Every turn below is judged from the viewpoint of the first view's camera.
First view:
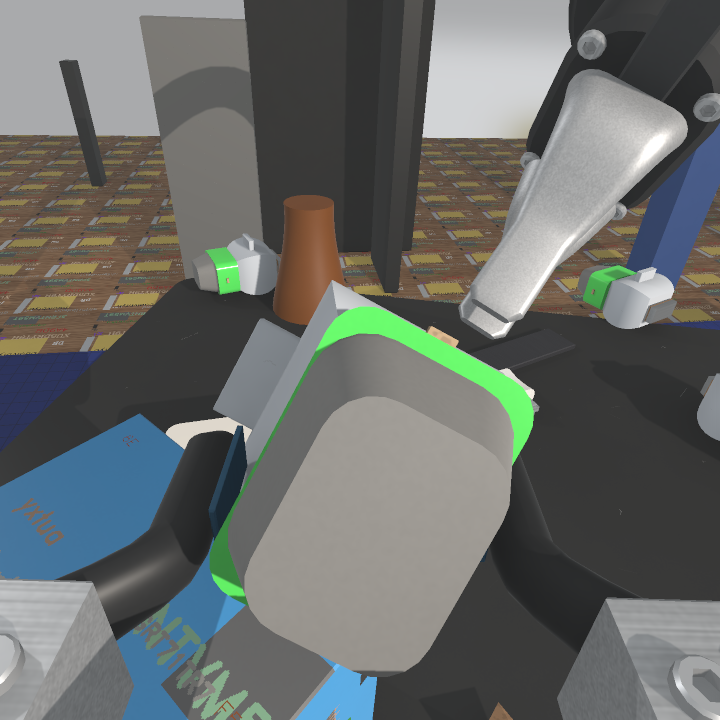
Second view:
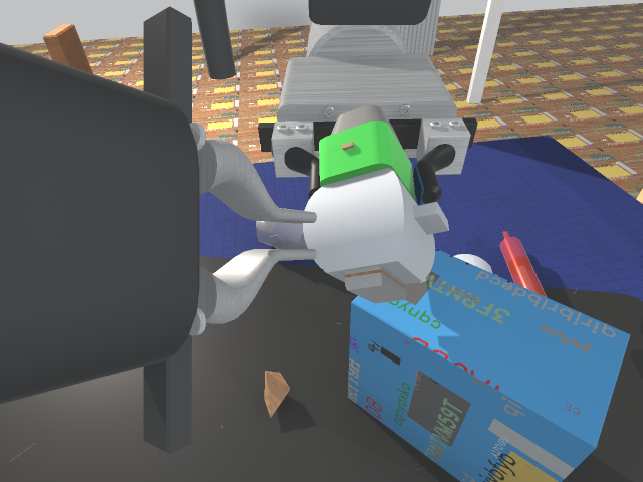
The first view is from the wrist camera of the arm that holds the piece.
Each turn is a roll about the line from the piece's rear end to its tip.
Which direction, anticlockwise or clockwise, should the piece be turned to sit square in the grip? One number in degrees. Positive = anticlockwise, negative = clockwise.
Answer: 26.3
